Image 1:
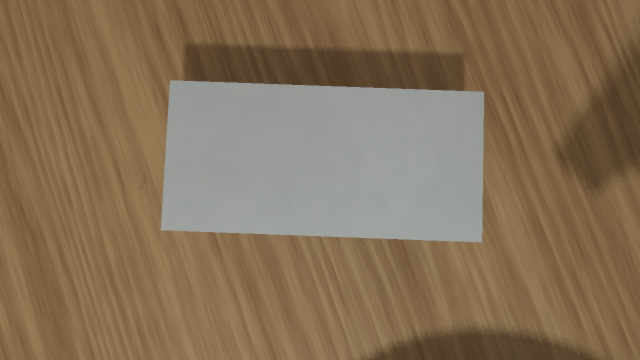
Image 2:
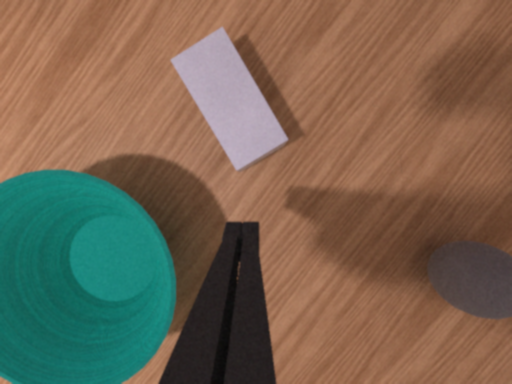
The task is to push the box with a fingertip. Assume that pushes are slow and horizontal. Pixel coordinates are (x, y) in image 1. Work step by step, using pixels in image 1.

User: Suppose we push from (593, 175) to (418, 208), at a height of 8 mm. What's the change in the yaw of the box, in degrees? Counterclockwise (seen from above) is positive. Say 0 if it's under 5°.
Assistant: Center of mass: (323, 165)
Looking along the push, its line passes 21 mm left of the center of mass.
Pushing on the left turns it clockwise.
Answer: -13
